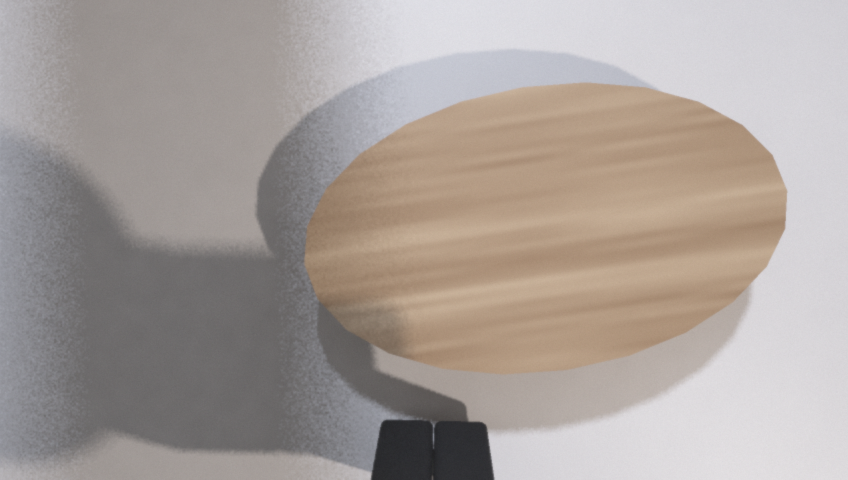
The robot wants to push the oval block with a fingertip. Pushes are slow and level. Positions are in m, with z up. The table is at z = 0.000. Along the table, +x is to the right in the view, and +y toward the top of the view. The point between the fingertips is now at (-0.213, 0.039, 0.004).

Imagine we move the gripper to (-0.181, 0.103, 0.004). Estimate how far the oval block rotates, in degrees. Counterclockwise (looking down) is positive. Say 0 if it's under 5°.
0
